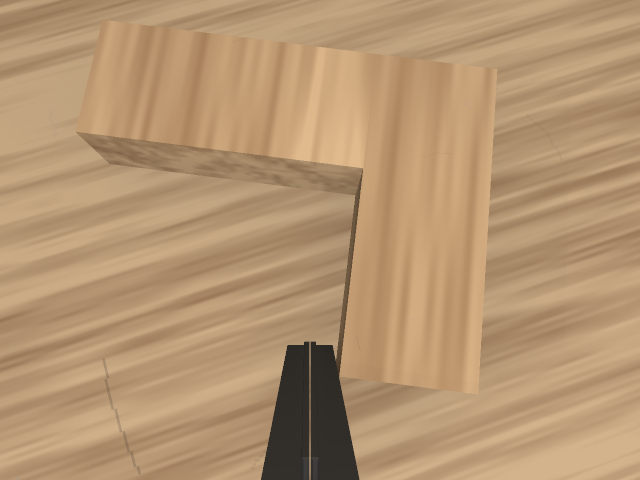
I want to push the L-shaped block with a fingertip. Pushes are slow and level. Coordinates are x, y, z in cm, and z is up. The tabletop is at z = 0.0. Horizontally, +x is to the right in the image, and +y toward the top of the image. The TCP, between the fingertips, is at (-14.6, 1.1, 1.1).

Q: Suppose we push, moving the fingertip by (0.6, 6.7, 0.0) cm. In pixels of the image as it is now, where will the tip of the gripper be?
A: (333, 97)

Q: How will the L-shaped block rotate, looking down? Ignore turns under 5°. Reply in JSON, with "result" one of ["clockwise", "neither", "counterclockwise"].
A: {"result": "neither"}
